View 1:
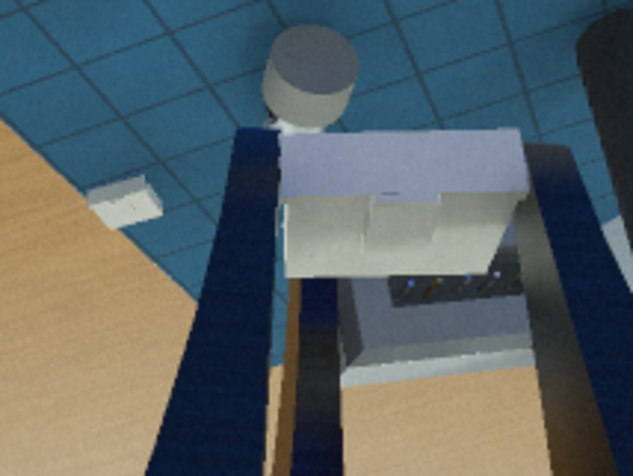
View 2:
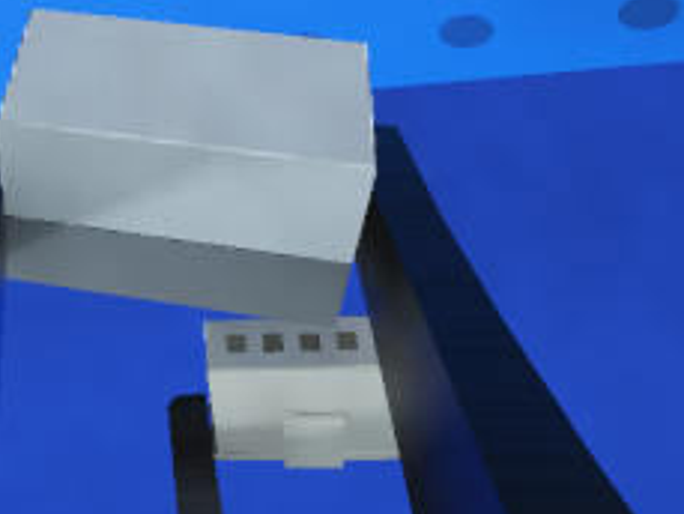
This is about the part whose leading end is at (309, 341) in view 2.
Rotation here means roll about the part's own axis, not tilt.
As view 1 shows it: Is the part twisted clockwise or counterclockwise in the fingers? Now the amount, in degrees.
Counterclockwise, 5 degrees

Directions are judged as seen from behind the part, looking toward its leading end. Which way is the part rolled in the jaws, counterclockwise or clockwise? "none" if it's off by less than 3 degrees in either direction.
Counterclockwise

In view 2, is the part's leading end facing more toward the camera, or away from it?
Toward

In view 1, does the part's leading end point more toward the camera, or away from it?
Away

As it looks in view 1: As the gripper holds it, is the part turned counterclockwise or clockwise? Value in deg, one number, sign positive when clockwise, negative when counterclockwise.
-5
